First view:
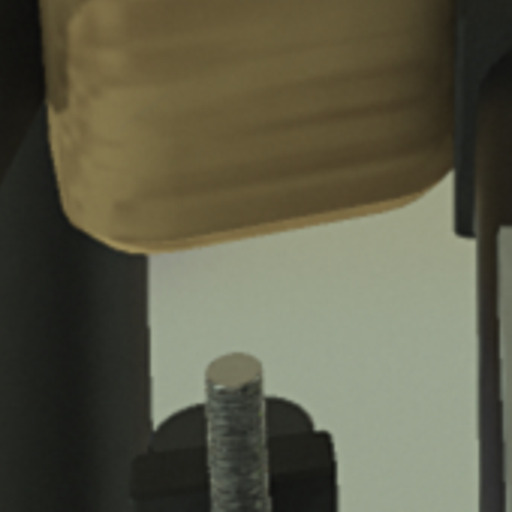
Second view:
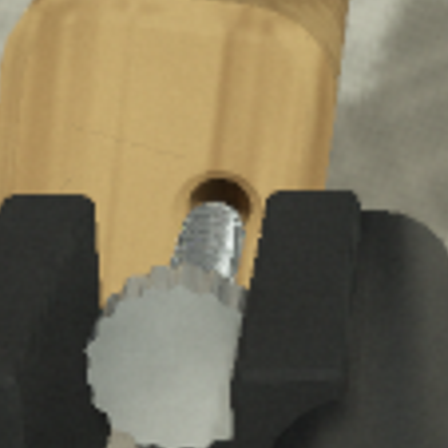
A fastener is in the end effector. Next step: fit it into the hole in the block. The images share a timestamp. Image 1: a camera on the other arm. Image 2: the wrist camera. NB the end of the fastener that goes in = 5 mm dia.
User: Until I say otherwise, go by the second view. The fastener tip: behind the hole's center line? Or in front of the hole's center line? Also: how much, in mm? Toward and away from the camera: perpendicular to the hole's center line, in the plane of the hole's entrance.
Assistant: In front, 5.0 mm
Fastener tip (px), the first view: [233, 368]
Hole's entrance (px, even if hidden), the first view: [282, 192]
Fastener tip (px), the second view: [213, 231]
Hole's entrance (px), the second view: [218, 212]
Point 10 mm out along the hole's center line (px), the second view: [205, 261]
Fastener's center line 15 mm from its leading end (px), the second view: [190, 317]
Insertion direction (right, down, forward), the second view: [-0.01, -0.29, 0.96]
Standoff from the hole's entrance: 15.1 mm
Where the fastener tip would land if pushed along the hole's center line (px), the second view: [232, 159]
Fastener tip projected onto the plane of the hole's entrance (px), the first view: [225, 206]
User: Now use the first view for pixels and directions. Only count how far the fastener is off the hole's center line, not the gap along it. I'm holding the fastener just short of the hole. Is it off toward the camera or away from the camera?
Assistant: It's off toward the camera.
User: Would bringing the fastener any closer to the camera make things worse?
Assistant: Yes
